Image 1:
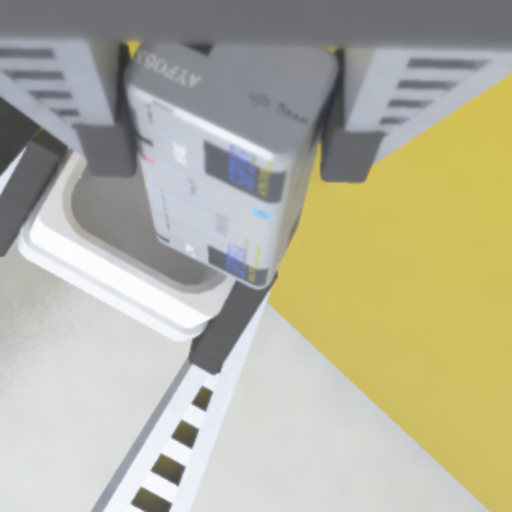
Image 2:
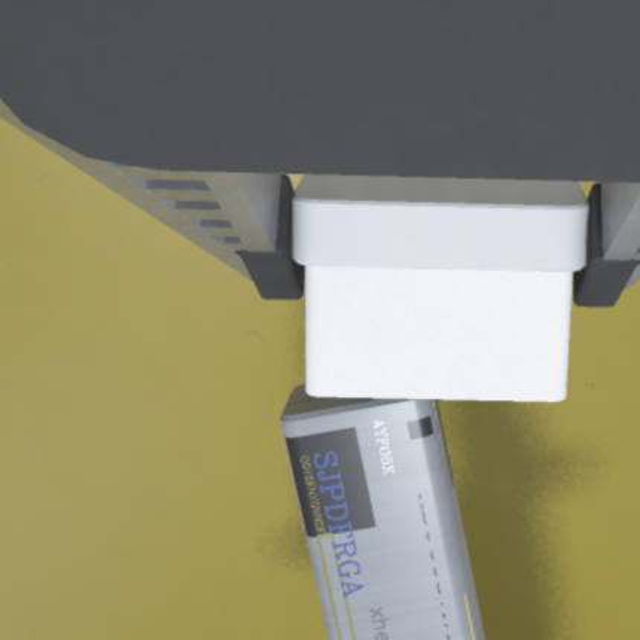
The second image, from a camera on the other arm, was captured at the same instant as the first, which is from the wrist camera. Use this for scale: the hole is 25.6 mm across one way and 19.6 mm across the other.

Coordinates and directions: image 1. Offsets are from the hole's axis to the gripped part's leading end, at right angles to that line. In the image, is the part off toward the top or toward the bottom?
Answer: Bottom
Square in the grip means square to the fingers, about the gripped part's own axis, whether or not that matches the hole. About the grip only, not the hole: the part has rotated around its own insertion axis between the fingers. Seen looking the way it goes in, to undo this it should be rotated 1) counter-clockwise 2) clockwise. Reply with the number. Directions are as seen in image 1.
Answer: 1
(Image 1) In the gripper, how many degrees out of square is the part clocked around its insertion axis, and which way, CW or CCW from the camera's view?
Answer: 25° CW
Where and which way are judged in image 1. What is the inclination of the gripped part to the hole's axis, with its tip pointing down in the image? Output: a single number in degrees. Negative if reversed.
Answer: +3
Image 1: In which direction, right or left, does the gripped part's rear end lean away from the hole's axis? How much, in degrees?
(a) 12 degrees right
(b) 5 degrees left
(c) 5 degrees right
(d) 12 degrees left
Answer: d
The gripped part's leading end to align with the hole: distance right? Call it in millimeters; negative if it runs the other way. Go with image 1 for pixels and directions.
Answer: -9.0
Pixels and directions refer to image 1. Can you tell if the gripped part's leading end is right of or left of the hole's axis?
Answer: Right
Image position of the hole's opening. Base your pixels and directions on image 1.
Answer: [163, 199]
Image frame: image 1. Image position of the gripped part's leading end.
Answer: [227, 227]
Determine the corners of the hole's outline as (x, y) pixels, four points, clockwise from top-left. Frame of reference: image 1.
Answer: [121, 104], [264, 186], [207, 297], [58, 213]
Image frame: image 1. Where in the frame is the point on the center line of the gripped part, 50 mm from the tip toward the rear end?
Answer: [229, 132]
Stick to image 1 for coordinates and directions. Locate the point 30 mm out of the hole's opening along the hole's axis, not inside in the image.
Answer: [203, 156]
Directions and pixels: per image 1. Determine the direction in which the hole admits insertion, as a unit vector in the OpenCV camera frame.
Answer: [-0.23, 0.27, 0.94]
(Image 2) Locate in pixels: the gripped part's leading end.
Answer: [356, 388]
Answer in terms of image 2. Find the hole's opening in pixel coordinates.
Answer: [436, 360]
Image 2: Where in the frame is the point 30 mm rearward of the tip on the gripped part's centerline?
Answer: [401, 602]
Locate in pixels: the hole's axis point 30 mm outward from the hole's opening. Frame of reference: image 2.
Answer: [431, 573]
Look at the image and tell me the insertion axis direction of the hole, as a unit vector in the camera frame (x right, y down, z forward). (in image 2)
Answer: [0.03, -0.97, -0.23]
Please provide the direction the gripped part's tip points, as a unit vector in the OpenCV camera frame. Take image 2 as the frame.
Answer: [-0.18, -0.97, -0.18]
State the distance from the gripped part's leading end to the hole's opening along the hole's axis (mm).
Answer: 4.1 mm
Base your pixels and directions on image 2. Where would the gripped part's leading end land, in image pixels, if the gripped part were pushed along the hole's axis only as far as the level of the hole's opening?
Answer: [357, 358]
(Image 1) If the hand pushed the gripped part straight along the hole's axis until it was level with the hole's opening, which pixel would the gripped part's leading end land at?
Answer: [221, 232]
